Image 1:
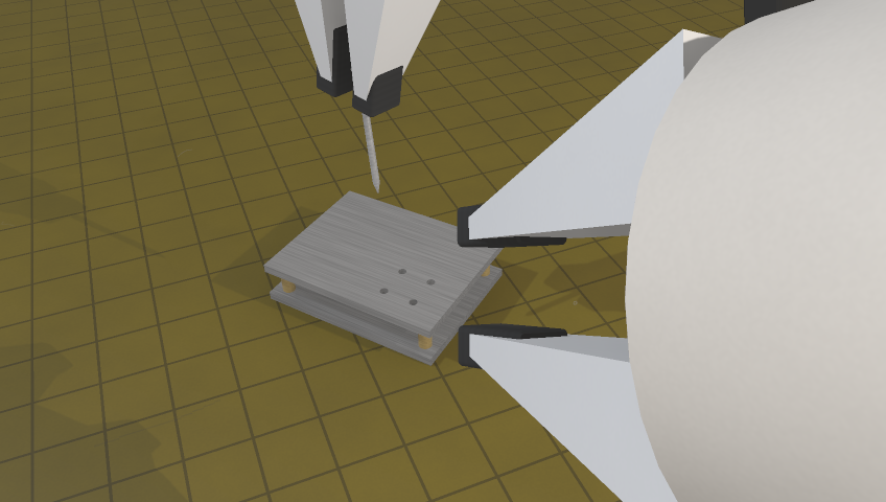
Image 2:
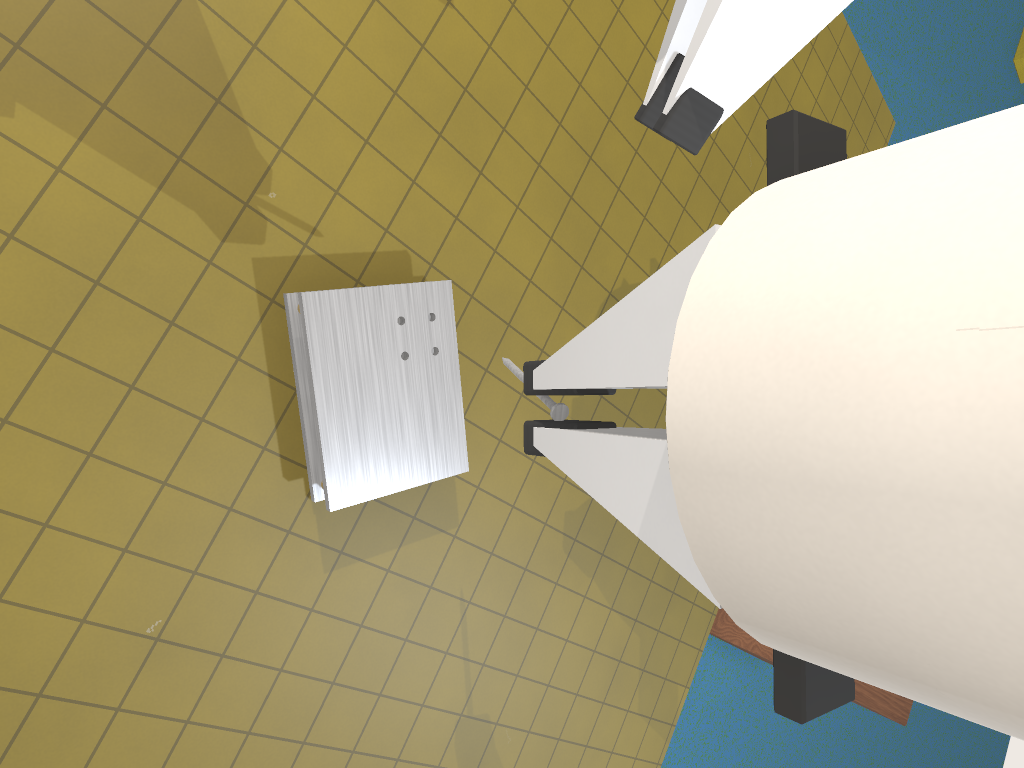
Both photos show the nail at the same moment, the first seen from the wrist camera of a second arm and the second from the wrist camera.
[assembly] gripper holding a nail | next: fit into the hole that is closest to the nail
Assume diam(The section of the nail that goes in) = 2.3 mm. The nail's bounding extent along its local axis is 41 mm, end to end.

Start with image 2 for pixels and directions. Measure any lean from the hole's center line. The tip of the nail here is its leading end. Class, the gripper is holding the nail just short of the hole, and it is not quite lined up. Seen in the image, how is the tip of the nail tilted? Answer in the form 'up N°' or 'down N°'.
up 19°
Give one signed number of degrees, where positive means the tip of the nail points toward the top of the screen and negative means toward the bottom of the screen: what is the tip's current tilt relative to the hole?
19
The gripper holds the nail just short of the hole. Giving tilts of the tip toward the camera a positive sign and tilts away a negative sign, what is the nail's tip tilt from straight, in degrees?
-11°
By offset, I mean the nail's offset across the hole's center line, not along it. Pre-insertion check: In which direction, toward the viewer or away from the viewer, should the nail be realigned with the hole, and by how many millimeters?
Away from the viewer, 1.1 mm
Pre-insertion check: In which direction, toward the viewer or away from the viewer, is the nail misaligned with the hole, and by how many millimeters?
Toward the viewer, 1.1 mm
